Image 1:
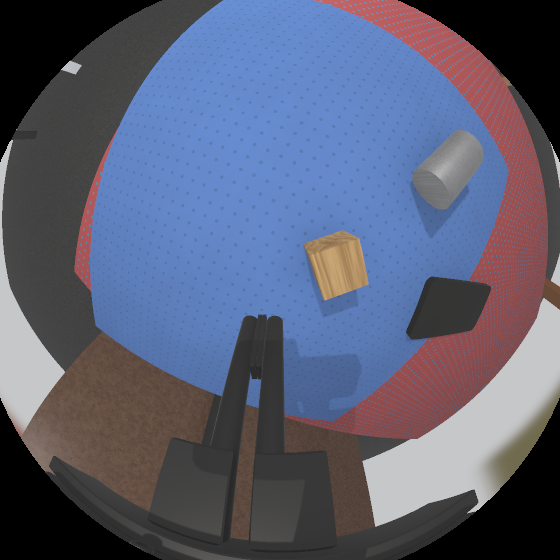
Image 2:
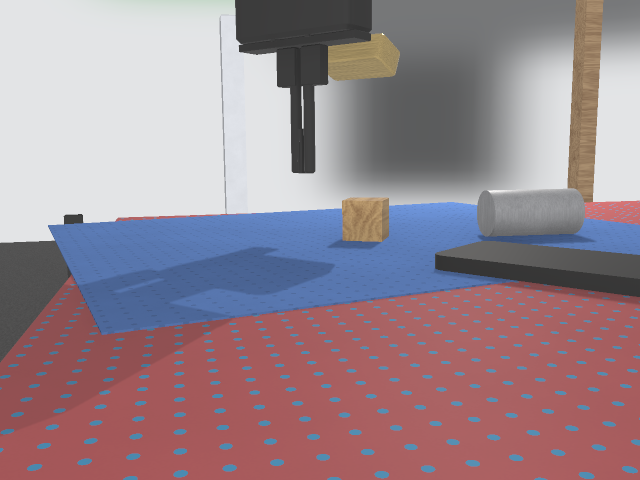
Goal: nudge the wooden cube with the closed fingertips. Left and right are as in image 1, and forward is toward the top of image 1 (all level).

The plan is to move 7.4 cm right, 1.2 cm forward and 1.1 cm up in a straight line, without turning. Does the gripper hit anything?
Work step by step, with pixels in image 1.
Path of the gripper's tip: [262, 321] to [399, 309]
Height above the table: 5.3 cm to 6.4 cm
Nothing is in the way.
Answer: No
